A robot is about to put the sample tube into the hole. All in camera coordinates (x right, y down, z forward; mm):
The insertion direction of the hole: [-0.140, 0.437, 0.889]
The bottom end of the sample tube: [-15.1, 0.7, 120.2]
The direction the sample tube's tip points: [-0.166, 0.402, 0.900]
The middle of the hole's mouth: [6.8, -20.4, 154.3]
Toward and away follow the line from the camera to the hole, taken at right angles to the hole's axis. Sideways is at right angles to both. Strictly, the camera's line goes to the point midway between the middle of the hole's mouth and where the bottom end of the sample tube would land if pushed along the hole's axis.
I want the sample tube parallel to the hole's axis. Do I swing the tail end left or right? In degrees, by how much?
2 degrees left
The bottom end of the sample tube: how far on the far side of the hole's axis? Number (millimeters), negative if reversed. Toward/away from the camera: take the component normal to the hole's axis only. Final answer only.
-37.8
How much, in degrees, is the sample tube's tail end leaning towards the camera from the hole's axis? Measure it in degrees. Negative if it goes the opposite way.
2
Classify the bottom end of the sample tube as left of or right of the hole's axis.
Left
